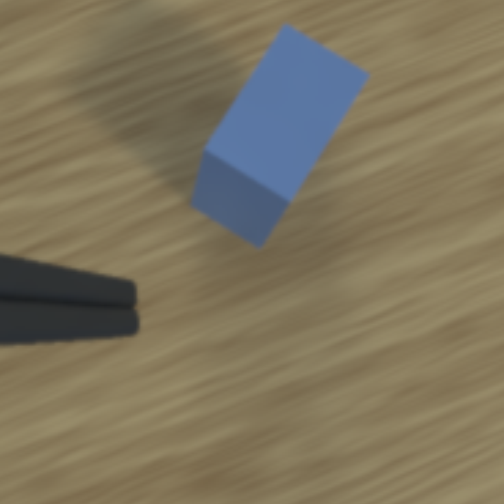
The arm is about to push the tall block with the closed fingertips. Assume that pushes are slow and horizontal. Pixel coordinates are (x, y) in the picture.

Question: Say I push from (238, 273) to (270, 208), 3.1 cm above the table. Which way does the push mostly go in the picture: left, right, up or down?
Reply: up

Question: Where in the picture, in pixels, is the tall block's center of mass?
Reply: (271, 146)

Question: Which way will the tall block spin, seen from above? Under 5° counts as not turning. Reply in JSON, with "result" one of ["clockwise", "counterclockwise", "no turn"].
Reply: {"result": "counterclockwise"}
